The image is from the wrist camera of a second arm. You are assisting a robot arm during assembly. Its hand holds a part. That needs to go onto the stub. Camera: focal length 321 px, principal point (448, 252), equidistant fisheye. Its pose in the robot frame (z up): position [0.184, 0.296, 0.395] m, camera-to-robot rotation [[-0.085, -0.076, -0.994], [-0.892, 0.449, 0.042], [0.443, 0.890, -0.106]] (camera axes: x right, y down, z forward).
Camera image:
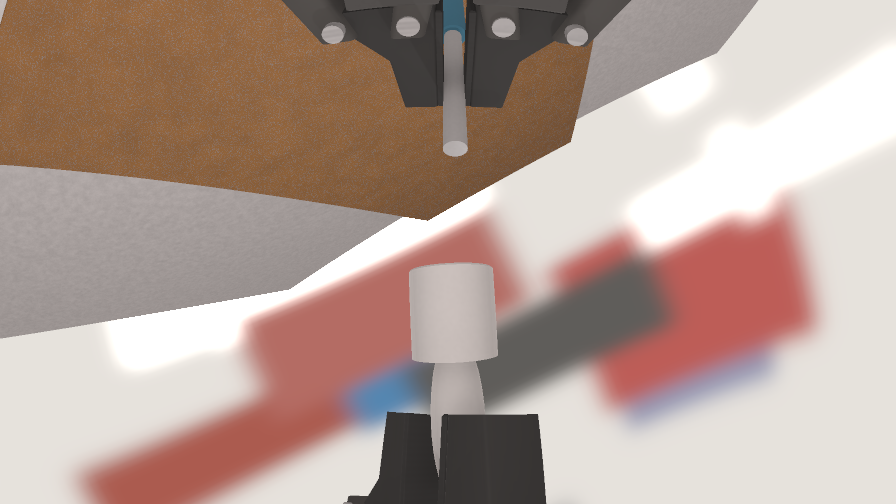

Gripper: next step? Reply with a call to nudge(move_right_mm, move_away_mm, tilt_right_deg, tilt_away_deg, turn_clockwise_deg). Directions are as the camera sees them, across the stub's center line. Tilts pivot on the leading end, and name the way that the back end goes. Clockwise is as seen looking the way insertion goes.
nudge(1.1, 0.7, -2, -9, 0)

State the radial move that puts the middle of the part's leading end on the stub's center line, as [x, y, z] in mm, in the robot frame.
[-0.7, -0.9, 0.6]

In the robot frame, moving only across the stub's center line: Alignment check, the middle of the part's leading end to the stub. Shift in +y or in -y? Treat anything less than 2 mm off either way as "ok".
ok

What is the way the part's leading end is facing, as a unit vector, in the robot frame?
[-0.13, -0.39, -0.91]
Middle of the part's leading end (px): (450, 269)
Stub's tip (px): (455, 148)
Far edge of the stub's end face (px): (455, 156)
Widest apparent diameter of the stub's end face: 25 px
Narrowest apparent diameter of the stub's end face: 16 px
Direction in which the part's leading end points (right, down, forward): [-0.05, -0.98, 0.21]
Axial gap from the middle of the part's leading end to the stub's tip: 27.1 mm
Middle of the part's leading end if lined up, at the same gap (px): (457, 270)
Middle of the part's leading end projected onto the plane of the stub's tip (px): (450, 146)
